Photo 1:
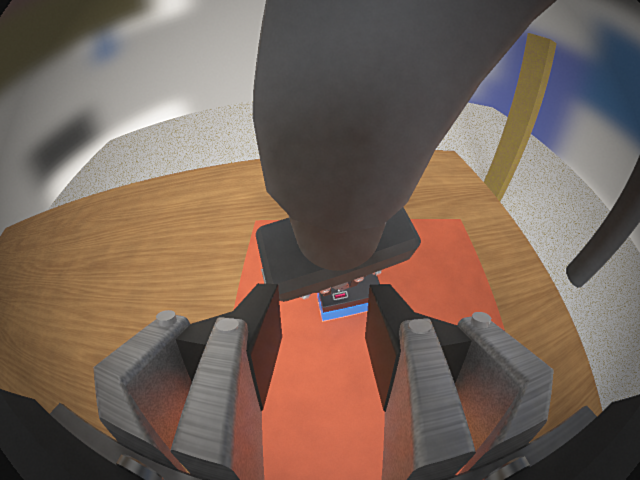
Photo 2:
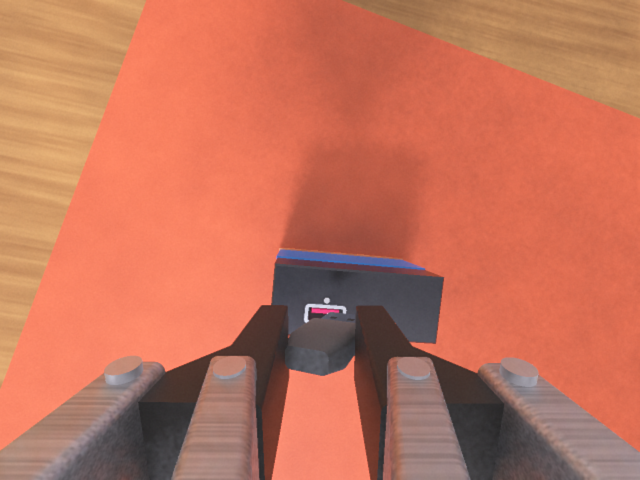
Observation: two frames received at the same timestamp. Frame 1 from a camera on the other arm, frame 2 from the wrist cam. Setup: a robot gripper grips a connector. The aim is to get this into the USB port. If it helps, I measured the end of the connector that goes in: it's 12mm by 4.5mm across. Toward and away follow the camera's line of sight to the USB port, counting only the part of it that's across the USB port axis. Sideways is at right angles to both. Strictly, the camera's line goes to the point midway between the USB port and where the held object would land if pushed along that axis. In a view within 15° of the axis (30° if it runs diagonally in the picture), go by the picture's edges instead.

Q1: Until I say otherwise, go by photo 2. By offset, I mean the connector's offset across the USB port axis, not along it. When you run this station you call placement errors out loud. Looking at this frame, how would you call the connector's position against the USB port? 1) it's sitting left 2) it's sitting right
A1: 2

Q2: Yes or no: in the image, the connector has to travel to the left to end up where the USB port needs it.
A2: Yes

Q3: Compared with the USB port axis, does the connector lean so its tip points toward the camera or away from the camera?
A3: Away

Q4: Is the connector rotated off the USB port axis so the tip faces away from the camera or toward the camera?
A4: Away
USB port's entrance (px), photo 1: [340, 295]
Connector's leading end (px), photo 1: [346, 286]
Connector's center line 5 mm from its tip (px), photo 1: [344, 285]
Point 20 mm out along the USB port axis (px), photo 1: [341, 287]
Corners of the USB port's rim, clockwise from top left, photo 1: [333, 294], [345, 292], [347, 296], [334, 299]
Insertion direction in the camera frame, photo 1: [0.00, 0.60, 0.80]
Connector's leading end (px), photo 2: [347, 320]
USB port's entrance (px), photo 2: [325, 314]
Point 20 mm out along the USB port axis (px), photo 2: [332, 337]
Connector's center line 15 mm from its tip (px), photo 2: [330, 337]
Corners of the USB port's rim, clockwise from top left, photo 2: [308, 306], [343, 309], [341, 322], [307, 320]
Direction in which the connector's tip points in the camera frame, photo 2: [0.38, -0.03, 0.93]
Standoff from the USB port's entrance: 12.9 mm
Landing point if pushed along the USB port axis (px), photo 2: [341, 308]
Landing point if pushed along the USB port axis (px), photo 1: [345, 291]
